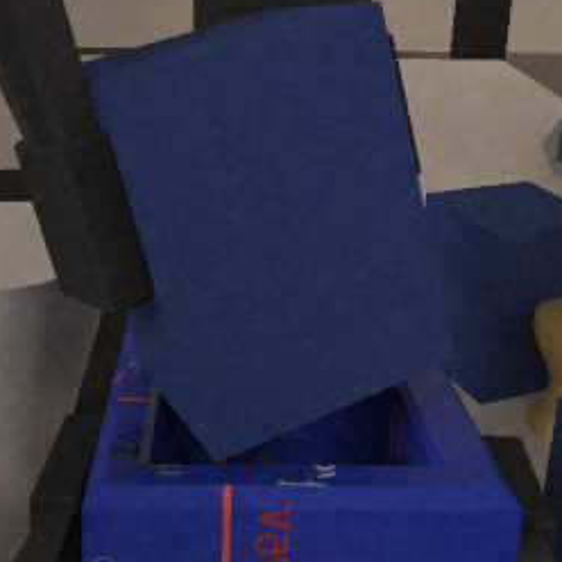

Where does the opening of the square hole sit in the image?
(282, 397)
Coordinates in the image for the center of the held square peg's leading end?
(288, 365)
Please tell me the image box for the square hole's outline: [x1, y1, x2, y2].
[148, 346, 433, 461]
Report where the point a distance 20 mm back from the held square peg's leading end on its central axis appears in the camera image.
(248, 212)
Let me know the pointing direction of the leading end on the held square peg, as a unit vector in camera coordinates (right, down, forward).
[0.24, 0.93, 0.26]
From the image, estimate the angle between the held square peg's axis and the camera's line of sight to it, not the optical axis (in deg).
65
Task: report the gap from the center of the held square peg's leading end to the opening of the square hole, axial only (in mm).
5
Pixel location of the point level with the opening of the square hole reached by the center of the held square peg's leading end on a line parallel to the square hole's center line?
(286, 404)
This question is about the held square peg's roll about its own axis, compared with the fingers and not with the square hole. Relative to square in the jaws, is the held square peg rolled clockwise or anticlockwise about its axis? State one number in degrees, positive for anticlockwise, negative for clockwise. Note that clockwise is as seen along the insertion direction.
-13
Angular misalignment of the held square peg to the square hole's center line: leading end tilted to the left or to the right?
Right
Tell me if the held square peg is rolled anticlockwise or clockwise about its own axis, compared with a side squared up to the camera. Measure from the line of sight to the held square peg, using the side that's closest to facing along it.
Anticlockwise
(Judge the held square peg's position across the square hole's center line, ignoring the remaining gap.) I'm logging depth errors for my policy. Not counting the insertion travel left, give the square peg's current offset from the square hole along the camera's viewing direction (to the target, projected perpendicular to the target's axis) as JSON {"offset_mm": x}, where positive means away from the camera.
{"offset_mm": -2}
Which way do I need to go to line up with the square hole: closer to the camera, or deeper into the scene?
Deeper into the scene.
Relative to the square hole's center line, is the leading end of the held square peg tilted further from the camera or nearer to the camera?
Further
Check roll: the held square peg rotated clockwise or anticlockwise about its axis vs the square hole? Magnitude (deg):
19° anticlockwise
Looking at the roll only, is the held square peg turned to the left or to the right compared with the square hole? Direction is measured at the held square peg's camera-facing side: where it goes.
Right
